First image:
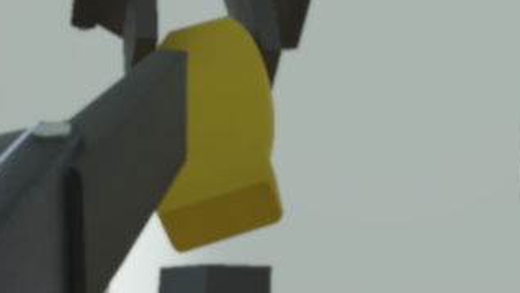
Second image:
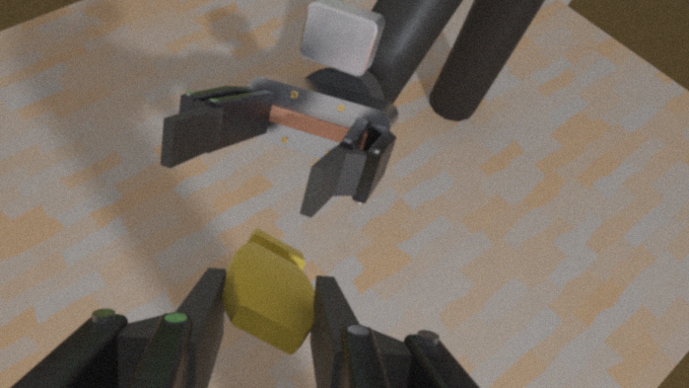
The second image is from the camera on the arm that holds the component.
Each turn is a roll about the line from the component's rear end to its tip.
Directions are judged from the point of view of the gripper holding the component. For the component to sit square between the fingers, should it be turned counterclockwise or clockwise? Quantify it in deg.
26 deg counterclockwise
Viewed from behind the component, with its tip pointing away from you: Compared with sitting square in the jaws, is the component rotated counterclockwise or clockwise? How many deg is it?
26 deg clockwise
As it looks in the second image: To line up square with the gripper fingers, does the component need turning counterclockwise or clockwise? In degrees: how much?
26 deg counterclockwise
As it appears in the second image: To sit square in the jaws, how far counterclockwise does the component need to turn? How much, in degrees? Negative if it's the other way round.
26
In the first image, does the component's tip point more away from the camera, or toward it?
Toward
